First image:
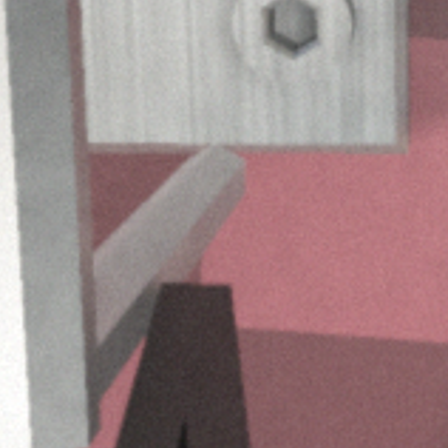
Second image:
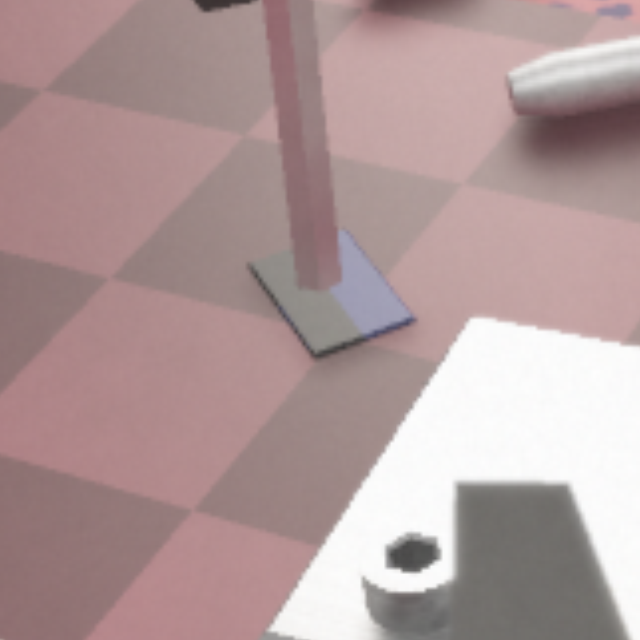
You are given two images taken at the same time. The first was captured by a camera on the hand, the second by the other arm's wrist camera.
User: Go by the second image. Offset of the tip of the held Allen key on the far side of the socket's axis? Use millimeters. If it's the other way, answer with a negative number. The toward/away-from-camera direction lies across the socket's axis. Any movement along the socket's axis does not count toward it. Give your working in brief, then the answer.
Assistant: Leading end at [319, 278], socket at [412, 552]
Gap along the axis ≈ 36.9 mm
Pushed straight in, it lands at [361, 522]
Its miss has a component of 37.7 px farther from the camera
Scale that way ≈ 5.74 px/mm
Offset = 37.7 / 5.74 = 6.6 mm
So: +6.6
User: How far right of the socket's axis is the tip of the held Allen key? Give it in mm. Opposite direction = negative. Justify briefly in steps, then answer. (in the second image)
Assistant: Leading end at [319, 278], socket at [412, 552]
Gap along the axis ≈ 36.9 mm
Pushed straight in, it lands at [361, 522]
Its miss has a component of 45.7 px left
Scale that way ≈ 8.47 px/mm
Offset = 45.7 / 8.47 = 5.4 mm
So: -5.4
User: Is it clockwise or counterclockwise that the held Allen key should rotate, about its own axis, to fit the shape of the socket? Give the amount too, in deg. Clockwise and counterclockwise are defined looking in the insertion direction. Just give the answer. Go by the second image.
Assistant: 0°
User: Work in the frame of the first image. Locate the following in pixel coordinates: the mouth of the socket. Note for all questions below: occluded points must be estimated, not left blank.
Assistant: [292, 25]
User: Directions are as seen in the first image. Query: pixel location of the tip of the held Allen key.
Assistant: [217, 175]
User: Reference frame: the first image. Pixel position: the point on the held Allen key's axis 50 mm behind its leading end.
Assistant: [85, 332]
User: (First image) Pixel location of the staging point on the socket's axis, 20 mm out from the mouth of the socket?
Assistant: [270, 54]
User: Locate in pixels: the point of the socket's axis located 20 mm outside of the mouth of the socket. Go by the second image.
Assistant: [392, 424]
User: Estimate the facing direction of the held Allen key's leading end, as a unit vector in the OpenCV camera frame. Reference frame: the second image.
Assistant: [0.04, 0.75, 0.66]
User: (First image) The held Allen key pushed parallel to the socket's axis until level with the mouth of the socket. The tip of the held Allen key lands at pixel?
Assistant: [268, 98]
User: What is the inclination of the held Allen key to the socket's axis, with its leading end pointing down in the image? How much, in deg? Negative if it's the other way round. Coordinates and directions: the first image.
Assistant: +3
